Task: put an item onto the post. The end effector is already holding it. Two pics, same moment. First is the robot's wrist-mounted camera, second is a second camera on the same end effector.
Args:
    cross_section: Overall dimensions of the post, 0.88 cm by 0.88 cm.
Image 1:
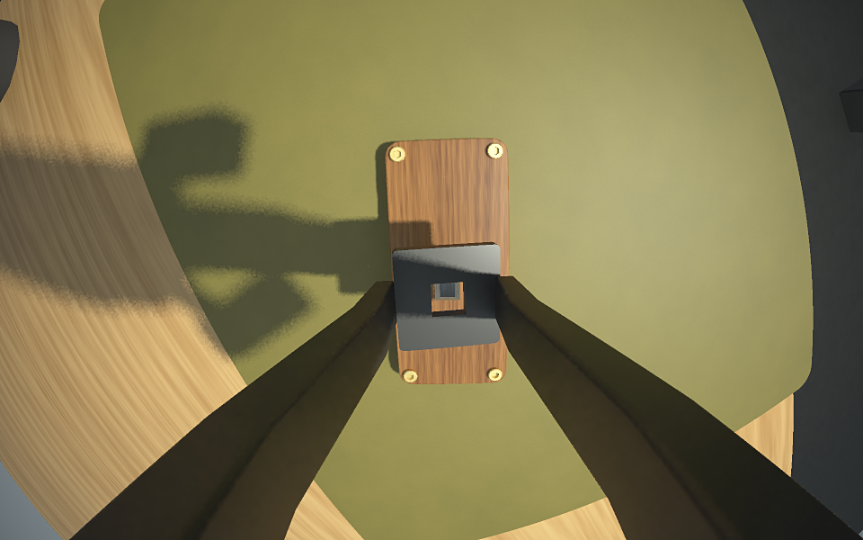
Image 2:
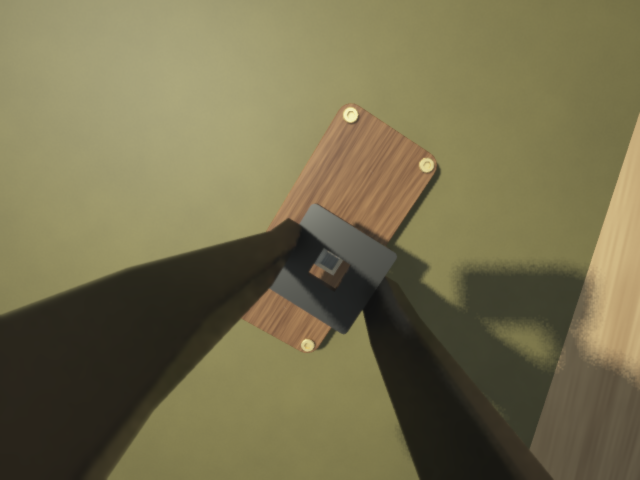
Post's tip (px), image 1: (447, 289)
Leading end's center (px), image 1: (446, 294)
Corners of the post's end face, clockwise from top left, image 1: (439, 282), (454, 282), (454, 296), (440, 297)
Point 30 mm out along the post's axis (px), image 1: (446, 322)
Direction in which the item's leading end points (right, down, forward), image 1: [-0.09, -0.25, 0.96]
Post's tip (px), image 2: (329, 261)
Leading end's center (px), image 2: (330, 267)
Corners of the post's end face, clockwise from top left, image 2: (327, 252), (339, 259), (331, 270), (320, 263)
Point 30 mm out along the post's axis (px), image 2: (334, 287)
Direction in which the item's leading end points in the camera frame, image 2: [0.10, -0.12, 0.99]
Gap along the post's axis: 6.9 mm
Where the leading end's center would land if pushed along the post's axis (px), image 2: (329, 262)
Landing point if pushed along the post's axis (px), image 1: (447, 288)
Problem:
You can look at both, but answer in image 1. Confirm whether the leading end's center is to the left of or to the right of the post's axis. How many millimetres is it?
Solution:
Left, 0.1 mm
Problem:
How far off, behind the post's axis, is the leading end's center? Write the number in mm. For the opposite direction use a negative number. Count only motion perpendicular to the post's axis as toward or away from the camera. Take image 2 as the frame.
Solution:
0.4
